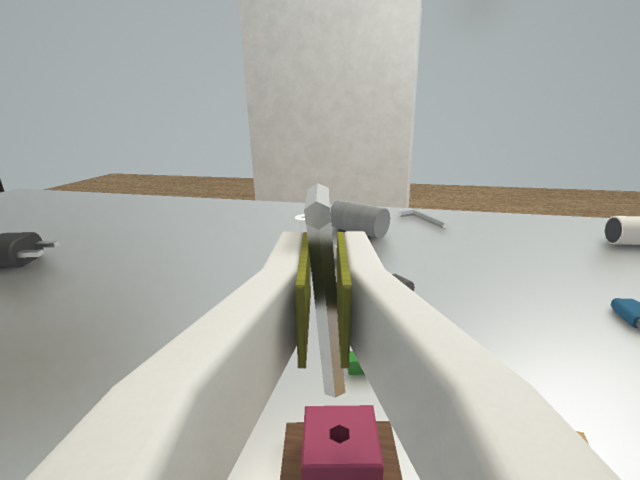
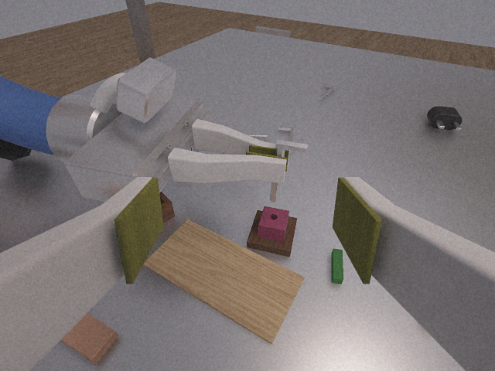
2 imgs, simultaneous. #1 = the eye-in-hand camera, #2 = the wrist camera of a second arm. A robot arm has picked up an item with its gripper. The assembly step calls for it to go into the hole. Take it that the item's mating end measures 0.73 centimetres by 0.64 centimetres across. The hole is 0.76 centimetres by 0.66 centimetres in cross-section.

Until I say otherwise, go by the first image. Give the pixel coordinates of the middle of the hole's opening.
(339, 433)

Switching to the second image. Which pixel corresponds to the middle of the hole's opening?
(273, 216)

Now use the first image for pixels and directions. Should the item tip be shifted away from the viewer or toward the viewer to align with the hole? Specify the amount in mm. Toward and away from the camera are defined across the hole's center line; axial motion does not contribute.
Away, 1.7 mm

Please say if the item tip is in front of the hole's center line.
Yes

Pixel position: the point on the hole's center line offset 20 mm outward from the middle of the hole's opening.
(339, 385)

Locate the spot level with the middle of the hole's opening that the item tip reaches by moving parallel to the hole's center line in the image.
(335, 438)

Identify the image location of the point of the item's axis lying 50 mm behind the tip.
(320, 236)

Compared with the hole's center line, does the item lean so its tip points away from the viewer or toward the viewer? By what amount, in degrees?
Toward, 1.1 deg

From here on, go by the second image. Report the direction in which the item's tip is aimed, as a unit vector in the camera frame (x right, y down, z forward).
[-0.05, 0.78, 0.62]

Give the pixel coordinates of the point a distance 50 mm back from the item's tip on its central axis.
(280, 151)

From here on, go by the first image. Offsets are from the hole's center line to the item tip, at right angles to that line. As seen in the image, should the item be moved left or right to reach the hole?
Right

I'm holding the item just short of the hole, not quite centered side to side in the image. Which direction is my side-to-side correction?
Rightward.

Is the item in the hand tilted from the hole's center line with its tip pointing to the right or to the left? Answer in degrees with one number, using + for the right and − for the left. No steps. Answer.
4.0

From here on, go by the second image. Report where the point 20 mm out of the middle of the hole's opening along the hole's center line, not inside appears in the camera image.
(275, 201)

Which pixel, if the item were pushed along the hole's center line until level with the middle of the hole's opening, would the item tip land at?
(272, 215)

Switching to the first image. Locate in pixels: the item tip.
(334, 390)

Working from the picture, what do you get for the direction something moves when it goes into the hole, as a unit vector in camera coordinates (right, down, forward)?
[0.02, 0.93, 0.36]

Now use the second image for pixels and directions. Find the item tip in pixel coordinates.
(273, 200)

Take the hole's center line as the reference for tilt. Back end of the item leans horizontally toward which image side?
Right

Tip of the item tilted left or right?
Left
